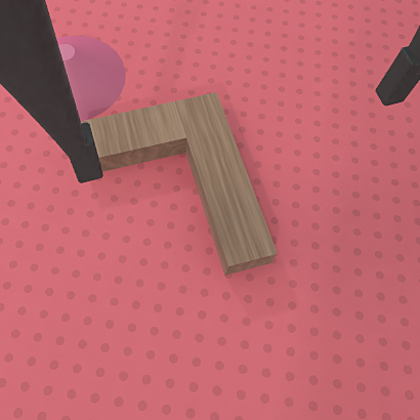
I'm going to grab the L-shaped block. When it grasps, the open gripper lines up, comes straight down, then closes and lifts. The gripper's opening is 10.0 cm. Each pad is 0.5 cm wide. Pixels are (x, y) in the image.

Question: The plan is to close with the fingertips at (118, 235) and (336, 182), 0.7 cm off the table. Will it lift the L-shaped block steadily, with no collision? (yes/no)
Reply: yes
